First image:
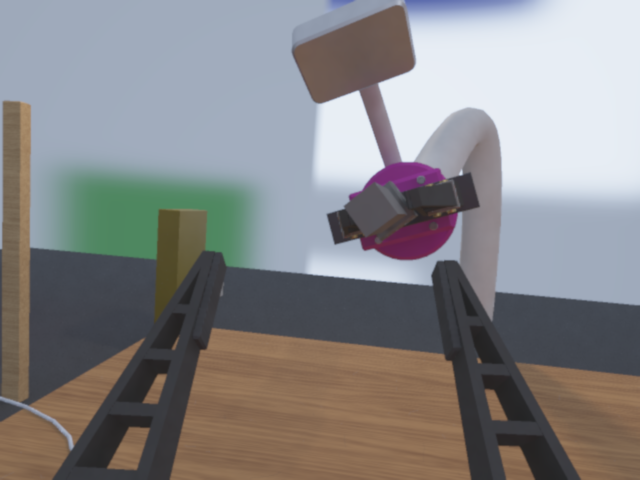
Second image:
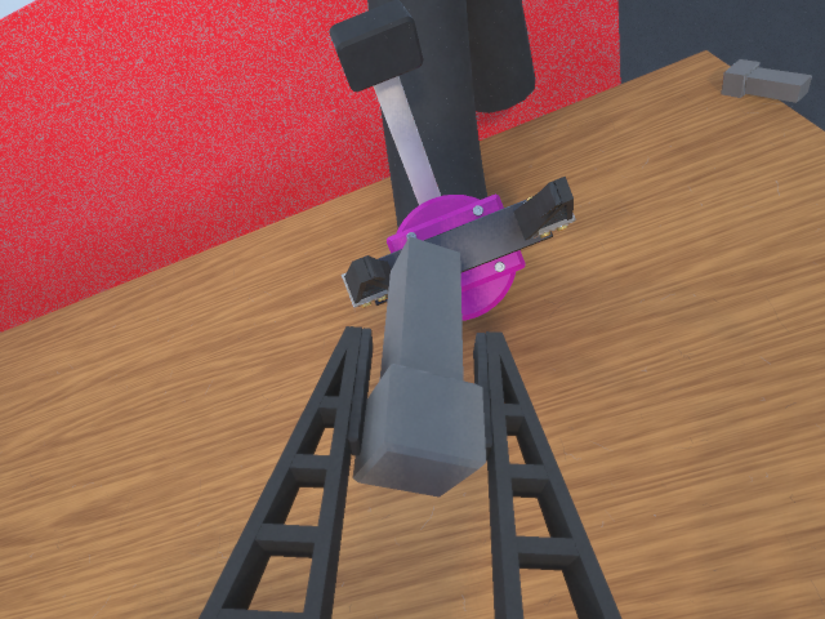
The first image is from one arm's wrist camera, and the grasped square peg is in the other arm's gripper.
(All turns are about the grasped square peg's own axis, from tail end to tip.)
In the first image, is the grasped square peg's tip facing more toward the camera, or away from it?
toward
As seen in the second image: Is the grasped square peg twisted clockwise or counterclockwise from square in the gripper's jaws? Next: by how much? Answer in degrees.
clockwise, 21°
